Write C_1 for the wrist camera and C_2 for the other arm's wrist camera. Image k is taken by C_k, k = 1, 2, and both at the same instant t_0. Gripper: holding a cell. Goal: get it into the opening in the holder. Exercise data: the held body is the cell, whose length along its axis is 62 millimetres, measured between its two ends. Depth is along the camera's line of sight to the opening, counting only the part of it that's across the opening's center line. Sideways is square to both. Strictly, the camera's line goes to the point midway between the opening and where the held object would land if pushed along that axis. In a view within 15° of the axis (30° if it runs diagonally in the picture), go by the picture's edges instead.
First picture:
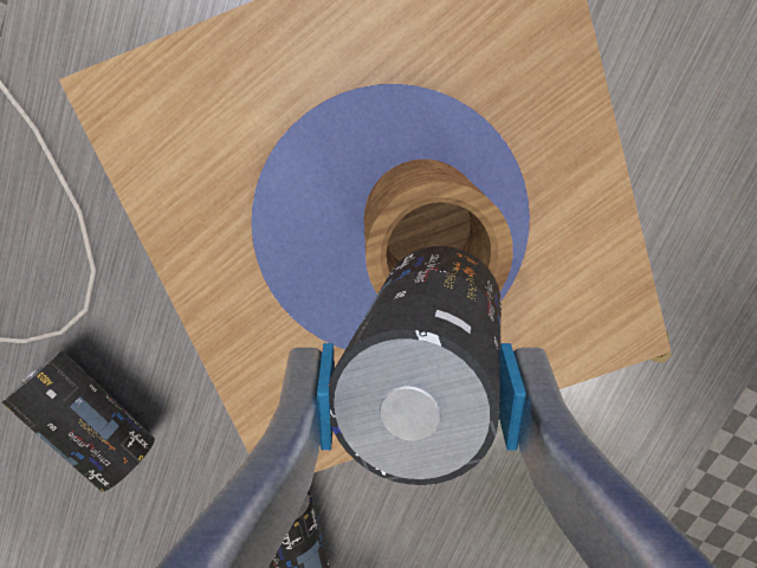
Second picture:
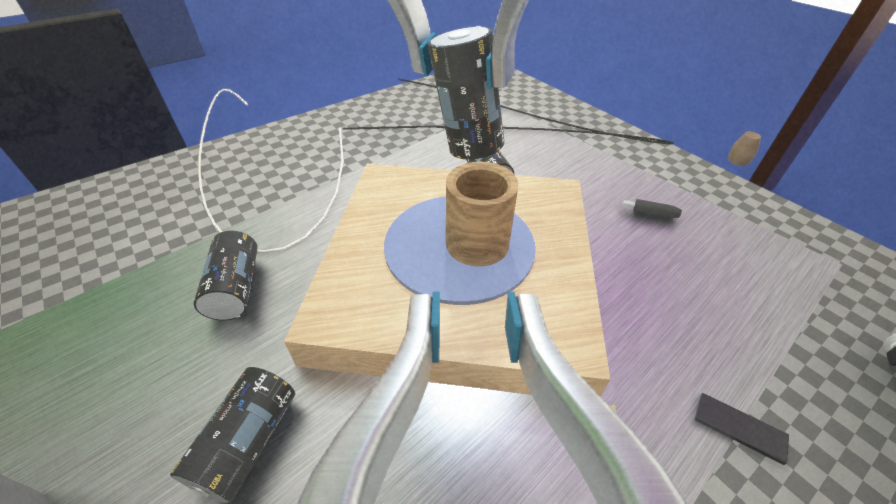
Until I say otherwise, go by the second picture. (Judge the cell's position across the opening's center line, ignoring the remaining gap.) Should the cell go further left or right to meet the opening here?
right
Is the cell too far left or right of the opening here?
left
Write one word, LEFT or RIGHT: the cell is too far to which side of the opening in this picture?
LEFT
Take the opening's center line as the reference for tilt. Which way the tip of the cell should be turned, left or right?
It should be turned to the left.
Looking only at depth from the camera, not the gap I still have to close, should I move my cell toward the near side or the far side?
Toward the far side.
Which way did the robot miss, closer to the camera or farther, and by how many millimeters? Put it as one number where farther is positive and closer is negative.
-3.9 mm
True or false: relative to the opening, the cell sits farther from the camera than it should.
False
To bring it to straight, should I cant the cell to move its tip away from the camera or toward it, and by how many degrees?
Tip away from the camera, 5.0°
